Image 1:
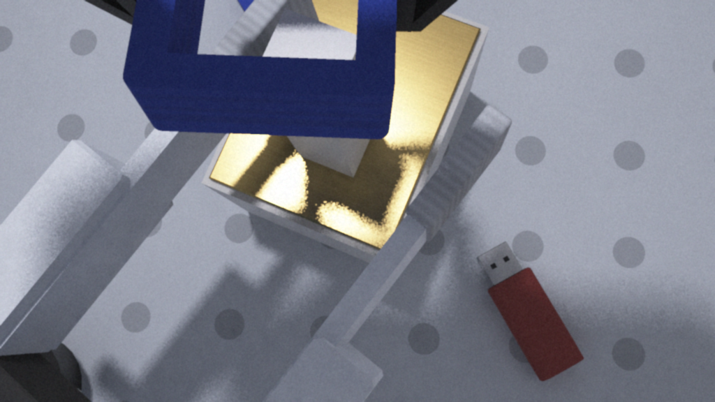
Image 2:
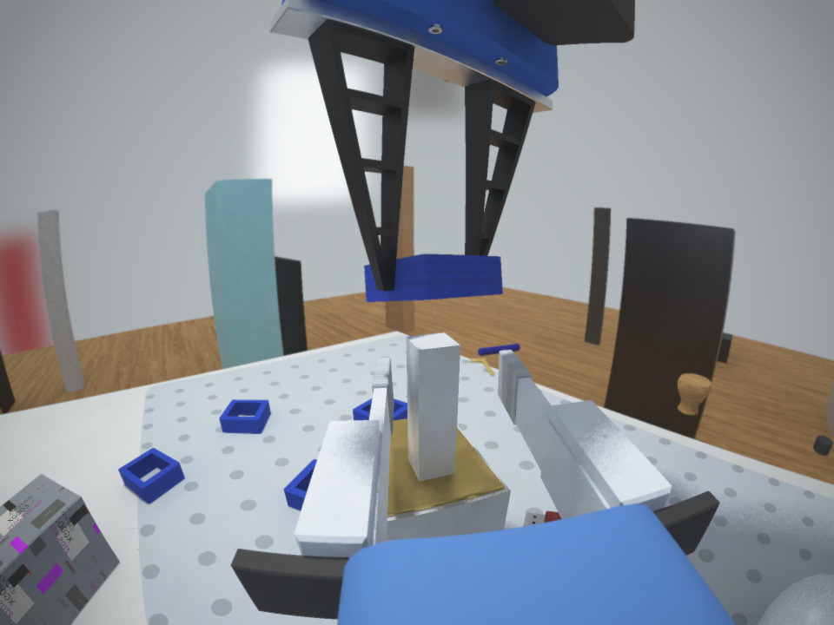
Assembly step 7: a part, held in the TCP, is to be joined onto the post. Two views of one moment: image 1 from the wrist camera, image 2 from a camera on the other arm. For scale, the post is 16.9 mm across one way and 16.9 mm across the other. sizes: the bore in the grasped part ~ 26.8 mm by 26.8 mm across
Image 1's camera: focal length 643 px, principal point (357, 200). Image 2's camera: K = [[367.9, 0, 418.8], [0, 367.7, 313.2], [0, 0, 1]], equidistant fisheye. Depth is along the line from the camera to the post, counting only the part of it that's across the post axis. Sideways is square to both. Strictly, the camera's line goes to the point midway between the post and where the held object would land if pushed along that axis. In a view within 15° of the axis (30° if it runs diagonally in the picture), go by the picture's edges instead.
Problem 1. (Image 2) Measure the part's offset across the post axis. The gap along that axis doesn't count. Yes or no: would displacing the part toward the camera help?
No
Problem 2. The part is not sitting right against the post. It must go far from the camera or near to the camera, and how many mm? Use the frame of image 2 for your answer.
Far from the camera, by 3.1 mm.
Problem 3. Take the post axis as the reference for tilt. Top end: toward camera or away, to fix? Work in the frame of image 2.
toward
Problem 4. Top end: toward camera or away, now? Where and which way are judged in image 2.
away
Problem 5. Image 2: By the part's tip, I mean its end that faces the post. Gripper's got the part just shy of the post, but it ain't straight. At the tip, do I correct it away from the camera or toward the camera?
Away
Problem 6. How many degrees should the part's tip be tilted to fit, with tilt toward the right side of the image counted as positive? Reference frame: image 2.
-4°
